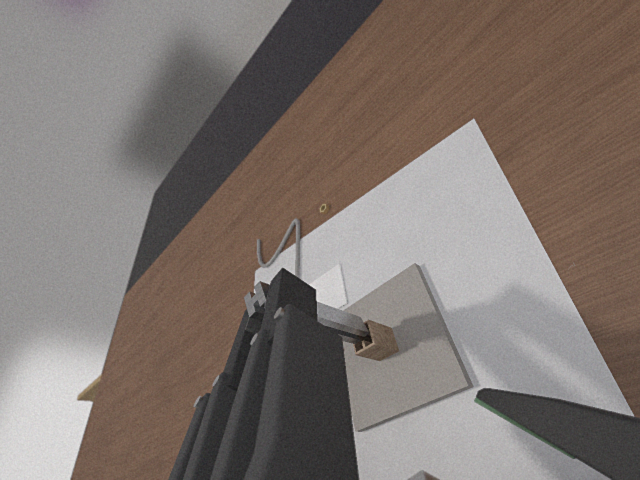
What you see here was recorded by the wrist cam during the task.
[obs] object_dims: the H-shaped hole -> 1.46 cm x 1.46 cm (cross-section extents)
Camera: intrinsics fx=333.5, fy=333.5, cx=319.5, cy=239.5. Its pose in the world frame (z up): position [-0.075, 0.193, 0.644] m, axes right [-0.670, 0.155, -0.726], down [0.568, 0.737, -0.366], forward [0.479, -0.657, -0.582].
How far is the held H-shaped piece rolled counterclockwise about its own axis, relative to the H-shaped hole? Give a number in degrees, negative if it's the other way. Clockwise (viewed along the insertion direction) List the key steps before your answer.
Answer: Across its tip, its midline runs from [351, 336] to [364, 324]
Matched to the H-shaped hole, that would run from [350, 334] to [365, 326]
So it's rolled about 12° counterclockwise
Answer: +12
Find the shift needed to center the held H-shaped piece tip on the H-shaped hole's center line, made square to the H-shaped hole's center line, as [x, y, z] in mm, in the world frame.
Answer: [-0.6, 4.8, 0.0]
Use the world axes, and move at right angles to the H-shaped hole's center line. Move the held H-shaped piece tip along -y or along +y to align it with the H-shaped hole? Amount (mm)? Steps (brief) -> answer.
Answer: Move down in the image ≈ 3.4 mm, along [0.61, 0.79, 0.00]
Move farther from the camera ≈ -3.4 mm, along [0.79, -0.61, 0.00]
y: 3.4 × 0.79 + -3.4 × -0.61 = 4.8 mm
Answer: +y, 4.8 mm
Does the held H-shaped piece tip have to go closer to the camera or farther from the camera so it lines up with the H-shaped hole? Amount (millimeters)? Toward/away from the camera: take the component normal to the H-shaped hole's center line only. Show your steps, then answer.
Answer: Tip at [358, 330], H-shaped hole at [361, 337]
Gap along the axis ≈ 1.3 mm
Pushed straight in, it lands at [359, 330]
Its miss has a component of 3.8 px farther from the camera
Scale that way ≈ 1.13 px/mm
Offset = 3.8 / 1.13 = 3.4 mm
Answer: Closer, 3.4 mm
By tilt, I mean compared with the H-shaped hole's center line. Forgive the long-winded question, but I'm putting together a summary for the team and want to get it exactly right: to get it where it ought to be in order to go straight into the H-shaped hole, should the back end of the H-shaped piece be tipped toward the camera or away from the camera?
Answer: Away
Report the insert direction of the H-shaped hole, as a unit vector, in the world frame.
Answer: [0.00, 0.00, -1.00]
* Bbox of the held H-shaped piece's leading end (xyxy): [348, 317, 368, 344]
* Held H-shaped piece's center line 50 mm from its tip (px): [308, 315]
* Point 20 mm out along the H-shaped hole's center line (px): [340, 330]
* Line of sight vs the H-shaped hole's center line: 42 degrees
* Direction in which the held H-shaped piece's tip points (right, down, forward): [0.64, 0.36, 0.68]
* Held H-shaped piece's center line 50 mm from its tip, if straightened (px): [301, 312]
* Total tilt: 7 degrees
